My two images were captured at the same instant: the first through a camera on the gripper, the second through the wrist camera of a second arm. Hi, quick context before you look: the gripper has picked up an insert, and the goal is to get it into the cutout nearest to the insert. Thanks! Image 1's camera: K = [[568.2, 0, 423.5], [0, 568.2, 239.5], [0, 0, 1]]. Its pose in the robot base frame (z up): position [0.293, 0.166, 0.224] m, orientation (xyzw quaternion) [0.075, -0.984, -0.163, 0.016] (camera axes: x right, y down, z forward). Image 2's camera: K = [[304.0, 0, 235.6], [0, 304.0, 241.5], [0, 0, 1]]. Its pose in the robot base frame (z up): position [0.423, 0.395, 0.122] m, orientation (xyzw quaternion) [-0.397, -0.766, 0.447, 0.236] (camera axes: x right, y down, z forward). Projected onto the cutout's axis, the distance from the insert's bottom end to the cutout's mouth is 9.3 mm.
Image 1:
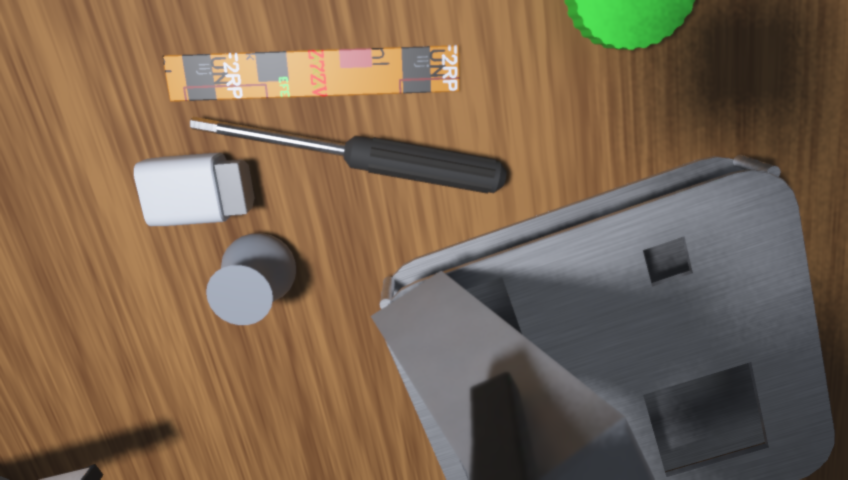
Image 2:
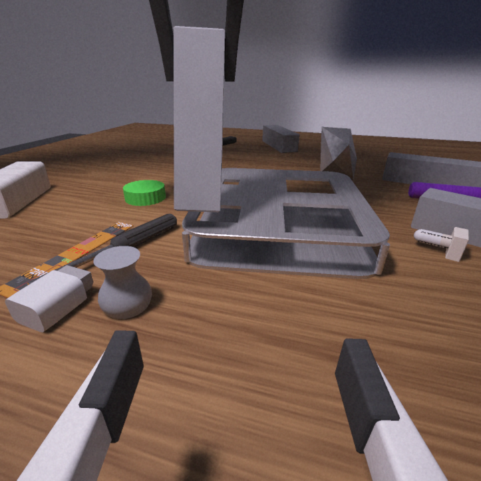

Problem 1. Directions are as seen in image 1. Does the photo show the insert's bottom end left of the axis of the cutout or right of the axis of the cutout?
Left
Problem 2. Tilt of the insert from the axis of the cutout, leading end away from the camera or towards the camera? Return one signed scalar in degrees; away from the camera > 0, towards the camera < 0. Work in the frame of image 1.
4.4
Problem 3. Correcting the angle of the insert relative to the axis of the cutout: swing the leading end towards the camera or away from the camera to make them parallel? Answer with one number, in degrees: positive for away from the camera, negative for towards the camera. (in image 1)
-4.4
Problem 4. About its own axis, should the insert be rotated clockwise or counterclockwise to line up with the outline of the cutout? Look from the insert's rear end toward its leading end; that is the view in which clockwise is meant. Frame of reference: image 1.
Clockwise
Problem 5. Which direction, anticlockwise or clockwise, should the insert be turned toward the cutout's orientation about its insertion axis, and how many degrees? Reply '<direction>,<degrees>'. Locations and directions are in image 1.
clockwise,7.8
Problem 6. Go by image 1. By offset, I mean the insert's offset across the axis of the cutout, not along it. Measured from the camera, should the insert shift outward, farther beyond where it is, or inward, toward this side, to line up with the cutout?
Outward
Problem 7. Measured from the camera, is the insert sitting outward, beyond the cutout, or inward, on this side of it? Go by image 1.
Inward
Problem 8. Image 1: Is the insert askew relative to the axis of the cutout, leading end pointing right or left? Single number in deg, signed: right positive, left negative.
-17.3
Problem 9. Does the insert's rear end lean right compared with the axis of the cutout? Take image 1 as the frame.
Yes
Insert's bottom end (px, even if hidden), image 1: (424, 324)
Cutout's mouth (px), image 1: (475, 325)
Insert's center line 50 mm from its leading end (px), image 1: (476, 385)
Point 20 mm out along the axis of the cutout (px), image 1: (481, 351)
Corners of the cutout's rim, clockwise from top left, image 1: (423, 303), (502, 277), (526, 346), (451, 370)
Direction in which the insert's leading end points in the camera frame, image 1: [-0.29, -0.21, 0.93]
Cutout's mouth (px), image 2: (219, 212)
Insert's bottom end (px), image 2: (199, 209)
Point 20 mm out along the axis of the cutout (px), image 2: (218, 187)
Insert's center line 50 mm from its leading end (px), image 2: (199, 134)
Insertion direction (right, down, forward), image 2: [-0.01, 0.87, 0.49]
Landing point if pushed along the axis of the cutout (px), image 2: (199, 221)
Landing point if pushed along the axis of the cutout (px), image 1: (424, 313)
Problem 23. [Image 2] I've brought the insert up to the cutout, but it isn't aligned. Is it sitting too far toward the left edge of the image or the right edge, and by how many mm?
The left edge, 15 mm
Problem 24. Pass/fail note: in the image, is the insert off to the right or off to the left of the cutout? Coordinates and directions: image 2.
Off to the left
